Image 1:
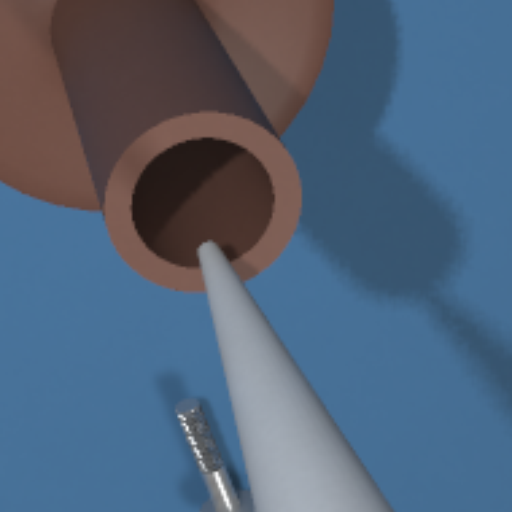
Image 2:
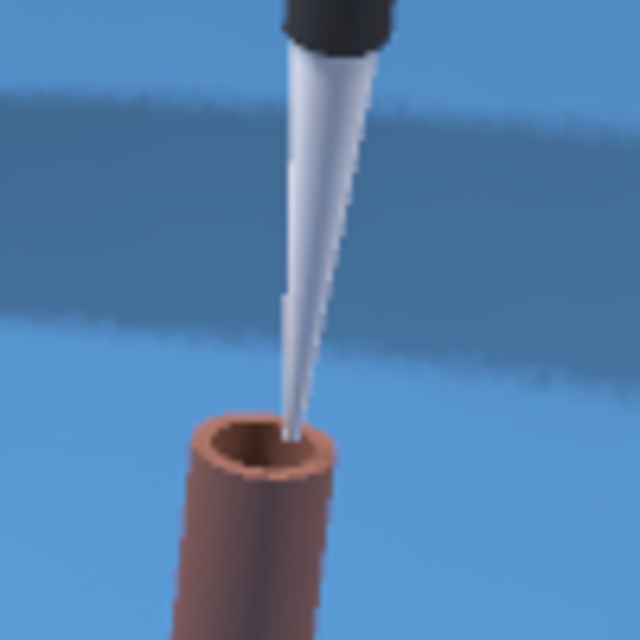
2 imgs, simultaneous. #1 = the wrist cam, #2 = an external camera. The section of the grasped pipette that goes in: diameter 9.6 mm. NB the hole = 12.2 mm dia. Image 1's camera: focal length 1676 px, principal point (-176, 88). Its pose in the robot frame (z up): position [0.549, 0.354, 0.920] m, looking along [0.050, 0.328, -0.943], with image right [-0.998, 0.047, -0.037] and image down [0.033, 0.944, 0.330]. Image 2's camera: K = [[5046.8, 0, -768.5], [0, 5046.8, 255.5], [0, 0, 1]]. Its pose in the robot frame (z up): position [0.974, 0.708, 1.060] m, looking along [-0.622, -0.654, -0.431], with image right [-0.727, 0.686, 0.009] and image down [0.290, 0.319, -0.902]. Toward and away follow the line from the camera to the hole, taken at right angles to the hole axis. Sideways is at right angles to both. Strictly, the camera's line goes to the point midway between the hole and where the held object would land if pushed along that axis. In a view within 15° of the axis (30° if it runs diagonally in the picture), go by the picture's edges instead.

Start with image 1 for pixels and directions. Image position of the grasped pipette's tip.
(209, 251)
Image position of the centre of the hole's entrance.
(202, 204)
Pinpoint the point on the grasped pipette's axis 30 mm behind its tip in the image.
(288, 436)
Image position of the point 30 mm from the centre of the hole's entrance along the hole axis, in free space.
(279, 376)
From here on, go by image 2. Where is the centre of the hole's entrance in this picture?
(263, 445)
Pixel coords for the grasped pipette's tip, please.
(291, 438)
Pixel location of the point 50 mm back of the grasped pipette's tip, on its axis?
(335, 44)
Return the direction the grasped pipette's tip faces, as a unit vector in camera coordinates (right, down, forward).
[-0.01, 0.90, 0.43]
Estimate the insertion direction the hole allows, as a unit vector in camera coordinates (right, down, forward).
[-0.01, 0.90, 0.43]
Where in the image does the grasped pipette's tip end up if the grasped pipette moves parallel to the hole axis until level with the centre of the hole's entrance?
(289, 454)
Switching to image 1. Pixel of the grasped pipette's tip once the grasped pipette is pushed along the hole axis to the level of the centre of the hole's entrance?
(204, 241)
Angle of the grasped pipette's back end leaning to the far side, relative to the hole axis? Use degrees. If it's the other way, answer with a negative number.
0.0
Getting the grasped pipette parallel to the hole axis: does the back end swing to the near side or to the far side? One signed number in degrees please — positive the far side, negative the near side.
0.0
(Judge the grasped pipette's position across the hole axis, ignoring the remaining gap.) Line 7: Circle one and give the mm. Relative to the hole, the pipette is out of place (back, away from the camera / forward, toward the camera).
Back, away from the camera, 3 mm
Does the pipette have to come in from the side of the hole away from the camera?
Yes
